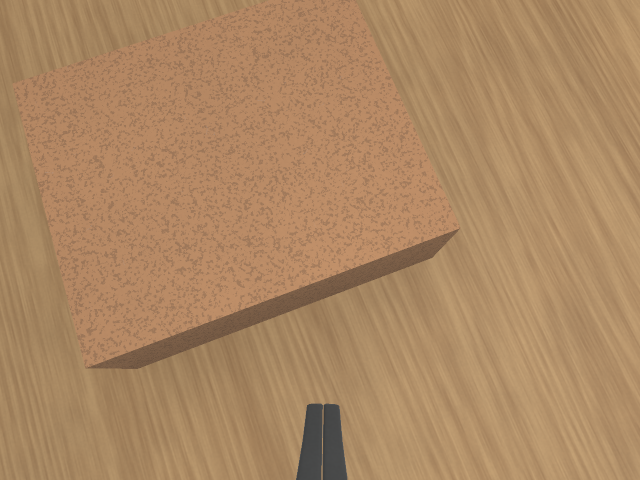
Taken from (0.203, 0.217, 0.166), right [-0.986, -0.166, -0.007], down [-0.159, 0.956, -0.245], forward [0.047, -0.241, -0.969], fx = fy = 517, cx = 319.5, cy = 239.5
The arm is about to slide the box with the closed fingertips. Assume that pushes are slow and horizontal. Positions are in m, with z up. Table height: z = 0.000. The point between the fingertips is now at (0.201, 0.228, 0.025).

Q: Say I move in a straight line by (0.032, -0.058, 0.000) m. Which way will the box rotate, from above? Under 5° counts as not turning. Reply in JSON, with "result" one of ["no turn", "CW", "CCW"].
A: {"result": "no turn"}

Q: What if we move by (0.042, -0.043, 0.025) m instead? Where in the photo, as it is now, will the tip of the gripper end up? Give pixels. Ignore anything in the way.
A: (178, 205)

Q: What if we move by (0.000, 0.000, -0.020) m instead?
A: (323, 409)

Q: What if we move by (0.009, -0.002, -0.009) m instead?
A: (291, 397)

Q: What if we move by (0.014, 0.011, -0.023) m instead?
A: (269, 436)

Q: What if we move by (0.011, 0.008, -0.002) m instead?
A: (277, 439)
